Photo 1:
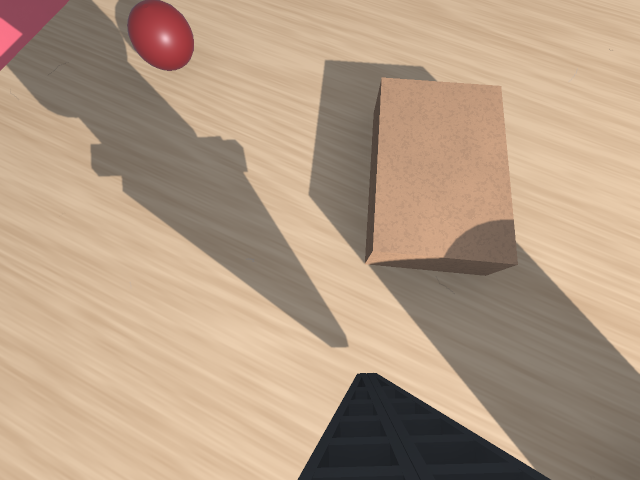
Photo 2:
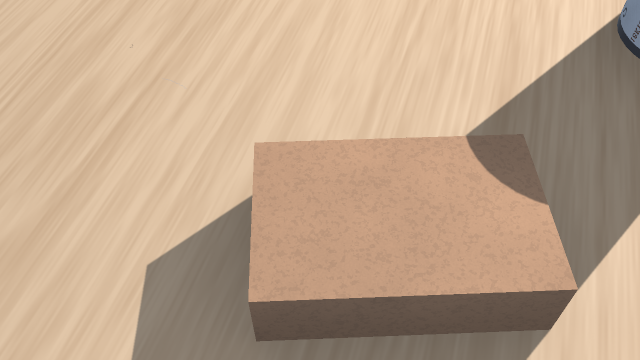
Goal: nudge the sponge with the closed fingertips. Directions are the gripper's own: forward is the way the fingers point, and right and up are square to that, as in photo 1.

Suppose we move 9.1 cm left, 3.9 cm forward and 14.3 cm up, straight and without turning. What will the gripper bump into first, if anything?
Nothing
